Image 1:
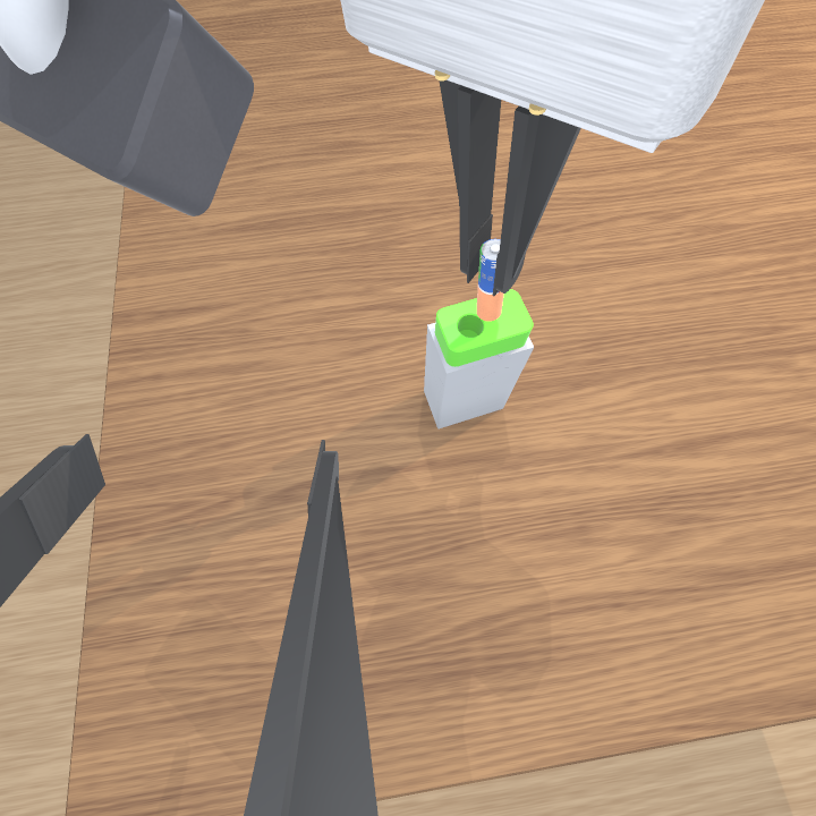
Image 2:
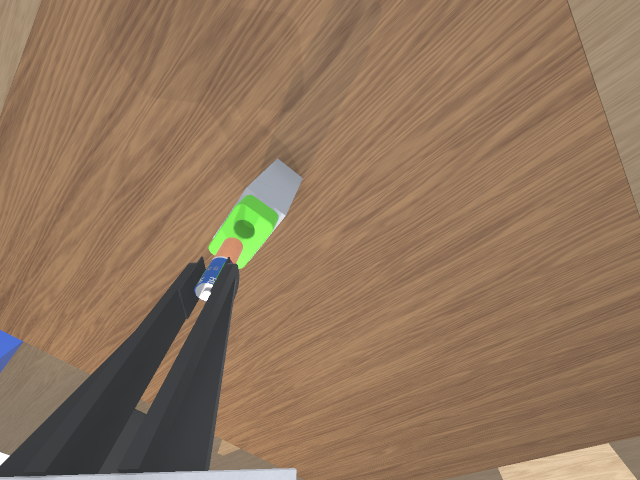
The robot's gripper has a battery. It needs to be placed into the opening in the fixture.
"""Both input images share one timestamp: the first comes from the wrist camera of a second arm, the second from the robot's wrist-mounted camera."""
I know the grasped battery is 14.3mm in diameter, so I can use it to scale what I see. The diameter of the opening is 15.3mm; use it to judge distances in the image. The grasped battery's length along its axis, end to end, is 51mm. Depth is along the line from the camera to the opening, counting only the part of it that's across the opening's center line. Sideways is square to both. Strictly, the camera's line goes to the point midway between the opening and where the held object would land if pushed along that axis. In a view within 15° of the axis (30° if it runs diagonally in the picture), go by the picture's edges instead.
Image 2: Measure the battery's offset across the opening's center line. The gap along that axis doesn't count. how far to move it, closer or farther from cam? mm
closer, 10 mm
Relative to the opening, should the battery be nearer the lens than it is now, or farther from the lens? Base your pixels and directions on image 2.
Nearer
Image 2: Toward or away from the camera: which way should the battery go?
Toward the camera
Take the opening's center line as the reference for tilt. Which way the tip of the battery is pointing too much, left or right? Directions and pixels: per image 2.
It points too much to the left.
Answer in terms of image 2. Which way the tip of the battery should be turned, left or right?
It should be turned to the right.
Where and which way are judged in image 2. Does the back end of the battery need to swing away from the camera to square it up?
Yes
